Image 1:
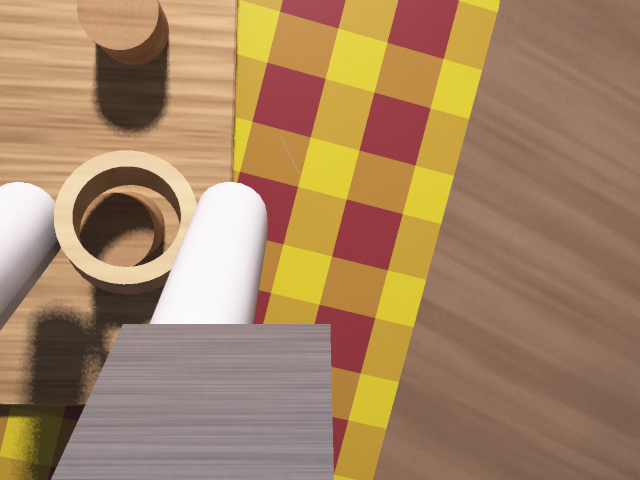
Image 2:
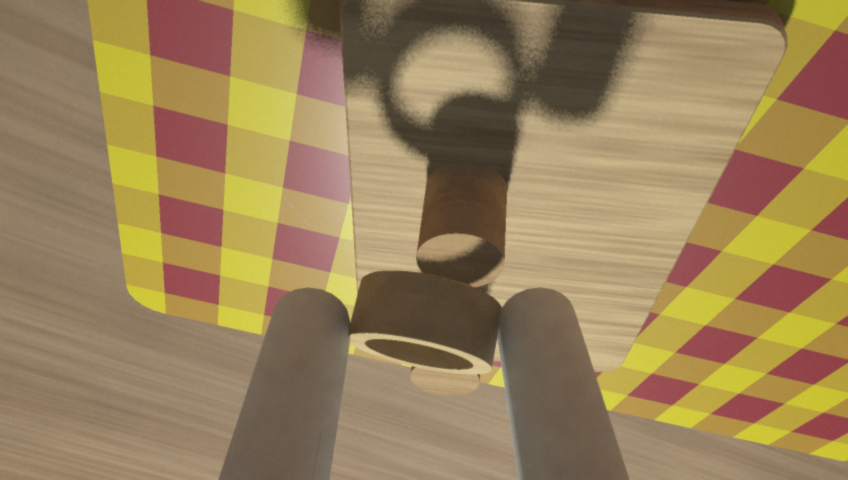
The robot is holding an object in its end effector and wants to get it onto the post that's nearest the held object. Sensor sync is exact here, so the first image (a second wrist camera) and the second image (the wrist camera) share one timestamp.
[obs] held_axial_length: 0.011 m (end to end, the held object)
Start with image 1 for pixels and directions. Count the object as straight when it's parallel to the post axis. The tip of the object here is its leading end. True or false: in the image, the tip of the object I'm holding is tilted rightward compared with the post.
False

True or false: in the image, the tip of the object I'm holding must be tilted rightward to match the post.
True

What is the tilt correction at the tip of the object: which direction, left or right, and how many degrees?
Right, 6.3°

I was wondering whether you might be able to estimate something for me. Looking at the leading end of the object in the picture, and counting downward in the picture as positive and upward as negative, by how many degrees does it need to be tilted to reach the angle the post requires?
-18.9°

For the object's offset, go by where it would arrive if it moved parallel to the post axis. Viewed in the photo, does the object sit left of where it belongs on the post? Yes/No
No
